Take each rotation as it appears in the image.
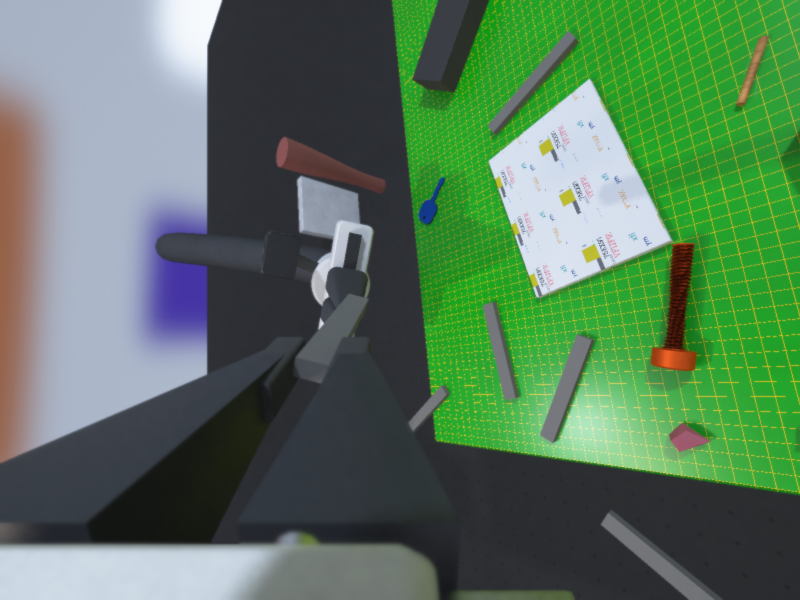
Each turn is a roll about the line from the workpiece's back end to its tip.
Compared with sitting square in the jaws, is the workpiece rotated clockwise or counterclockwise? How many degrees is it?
14° clockwise
